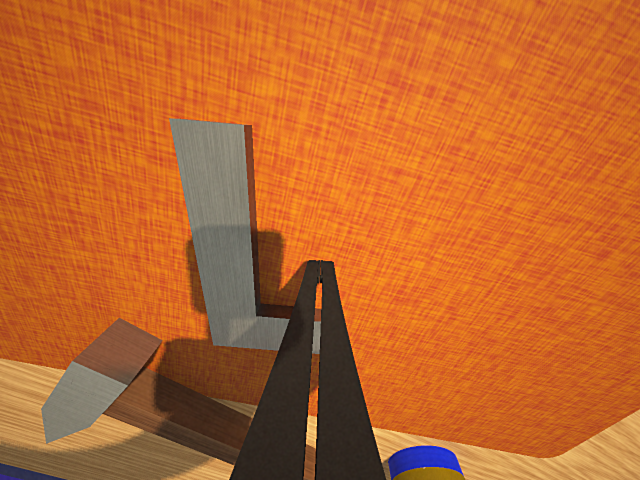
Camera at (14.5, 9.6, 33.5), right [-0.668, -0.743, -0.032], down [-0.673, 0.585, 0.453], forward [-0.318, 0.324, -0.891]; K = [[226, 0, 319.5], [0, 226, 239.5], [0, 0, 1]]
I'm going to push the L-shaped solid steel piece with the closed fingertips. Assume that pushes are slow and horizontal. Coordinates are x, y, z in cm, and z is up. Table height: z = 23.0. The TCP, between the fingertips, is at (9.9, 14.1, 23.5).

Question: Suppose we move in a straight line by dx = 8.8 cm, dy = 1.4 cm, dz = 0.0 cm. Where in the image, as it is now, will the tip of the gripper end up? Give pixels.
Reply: (155, 145)

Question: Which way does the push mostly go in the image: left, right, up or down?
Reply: left

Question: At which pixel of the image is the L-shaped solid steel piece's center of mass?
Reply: (247, 278)

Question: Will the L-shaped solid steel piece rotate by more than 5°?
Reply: Yes.
